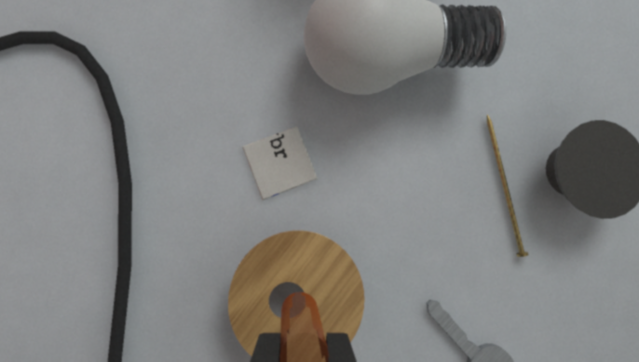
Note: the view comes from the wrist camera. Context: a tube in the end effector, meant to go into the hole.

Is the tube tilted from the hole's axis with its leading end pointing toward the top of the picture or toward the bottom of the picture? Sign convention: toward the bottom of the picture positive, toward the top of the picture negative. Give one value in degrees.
-1
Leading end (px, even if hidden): [299, 309]
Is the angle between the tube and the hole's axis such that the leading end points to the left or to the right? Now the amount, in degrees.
3° right
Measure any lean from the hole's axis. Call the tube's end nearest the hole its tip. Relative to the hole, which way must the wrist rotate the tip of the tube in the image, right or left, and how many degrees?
Left, 3 degrees
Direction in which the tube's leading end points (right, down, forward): [-0.06, 0.08, 1.00]
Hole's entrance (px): [287, 301]
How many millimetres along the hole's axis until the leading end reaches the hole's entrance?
Hard to tell from nearly end-on: about 8 to 28 mm. A side view would settle it.
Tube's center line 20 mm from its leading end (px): [301, 330]
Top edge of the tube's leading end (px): [299, 293]
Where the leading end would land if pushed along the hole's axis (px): [295, 294]
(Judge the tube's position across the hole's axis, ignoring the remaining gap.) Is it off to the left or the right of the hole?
right
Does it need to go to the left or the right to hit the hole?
left
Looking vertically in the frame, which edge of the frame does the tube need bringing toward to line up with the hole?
The bottom edge
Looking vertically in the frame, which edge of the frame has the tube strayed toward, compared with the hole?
The top edge
